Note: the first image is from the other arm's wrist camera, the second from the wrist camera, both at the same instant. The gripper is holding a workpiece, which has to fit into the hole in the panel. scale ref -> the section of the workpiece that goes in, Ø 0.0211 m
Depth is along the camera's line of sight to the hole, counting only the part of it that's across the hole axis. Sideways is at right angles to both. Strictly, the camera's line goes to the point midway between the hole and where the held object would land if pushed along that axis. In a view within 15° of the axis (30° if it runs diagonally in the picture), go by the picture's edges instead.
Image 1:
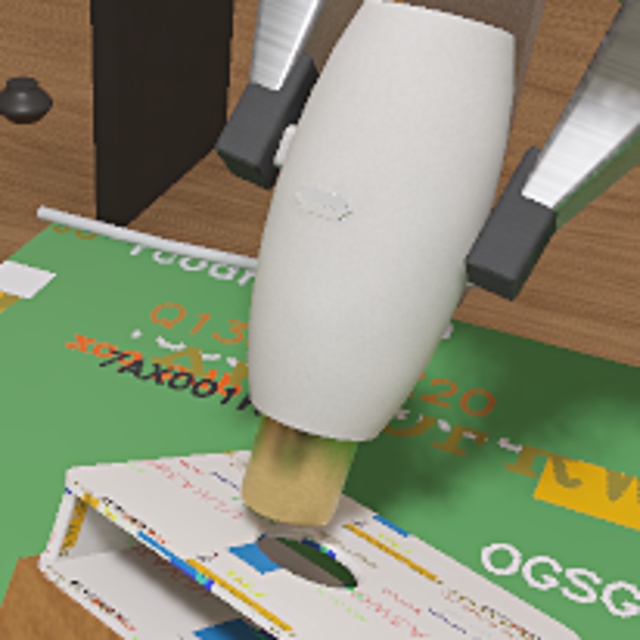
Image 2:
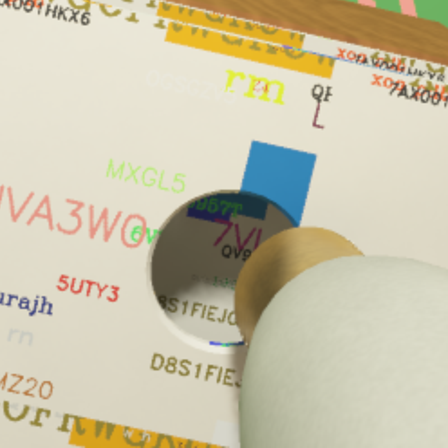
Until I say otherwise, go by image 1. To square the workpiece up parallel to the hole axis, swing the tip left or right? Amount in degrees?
left, 5°
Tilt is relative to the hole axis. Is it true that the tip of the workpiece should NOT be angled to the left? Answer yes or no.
no
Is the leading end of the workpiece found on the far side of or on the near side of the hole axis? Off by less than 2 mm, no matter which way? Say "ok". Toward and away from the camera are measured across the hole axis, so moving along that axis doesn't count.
far side
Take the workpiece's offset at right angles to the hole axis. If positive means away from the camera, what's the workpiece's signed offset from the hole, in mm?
+3 mm
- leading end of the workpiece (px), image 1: (285, 506)
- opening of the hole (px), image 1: (309, 557)
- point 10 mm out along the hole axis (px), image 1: (327, 517)
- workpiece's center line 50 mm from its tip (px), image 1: (357, 276)
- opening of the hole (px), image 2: (229, 272)
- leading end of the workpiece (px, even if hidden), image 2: (303, 296)
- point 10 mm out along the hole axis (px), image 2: (239, 301)
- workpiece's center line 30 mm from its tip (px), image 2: (382, 404)
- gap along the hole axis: 0.008 m
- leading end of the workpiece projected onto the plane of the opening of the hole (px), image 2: (291, 273)
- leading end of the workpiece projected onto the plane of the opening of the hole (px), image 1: (272, 536)
